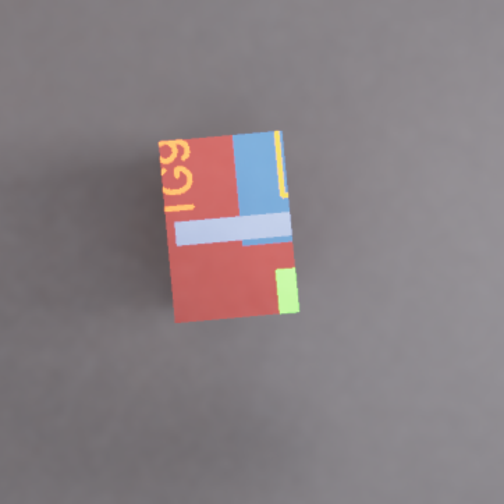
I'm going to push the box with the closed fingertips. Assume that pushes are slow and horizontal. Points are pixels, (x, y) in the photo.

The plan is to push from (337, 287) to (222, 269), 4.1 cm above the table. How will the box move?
It slides, and turns clockwise by about 45° (seen from above).
